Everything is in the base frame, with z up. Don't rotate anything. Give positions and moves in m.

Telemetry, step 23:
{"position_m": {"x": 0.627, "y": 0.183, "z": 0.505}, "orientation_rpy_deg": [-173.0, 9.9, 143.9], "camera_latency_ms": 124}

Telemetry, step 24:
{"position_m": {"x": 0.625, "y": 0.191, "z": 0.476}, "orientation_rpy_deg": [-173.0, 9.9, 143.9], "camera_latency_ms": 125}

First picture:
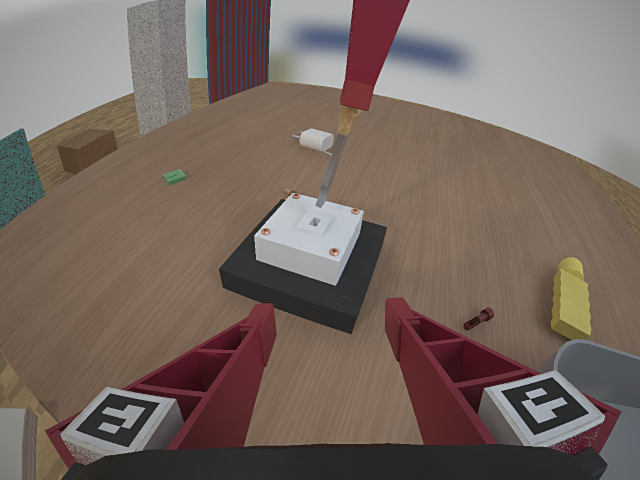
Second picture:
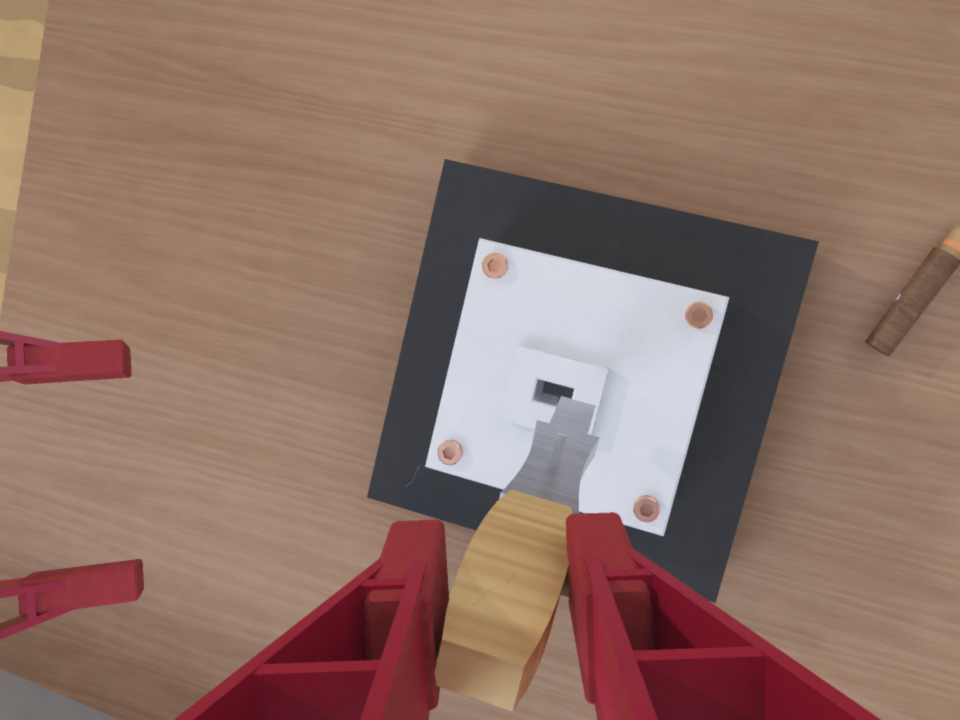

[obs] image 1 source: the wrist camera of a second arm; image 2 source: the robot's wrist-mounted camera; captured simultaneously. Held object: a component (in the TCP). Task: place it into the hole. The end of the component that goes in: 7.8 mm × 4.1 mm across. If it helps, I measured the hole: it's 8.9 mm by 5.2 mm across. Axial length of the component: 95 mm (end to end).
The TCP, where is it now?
{"x": 0.625, "y": 0.191, "z": 0.476}
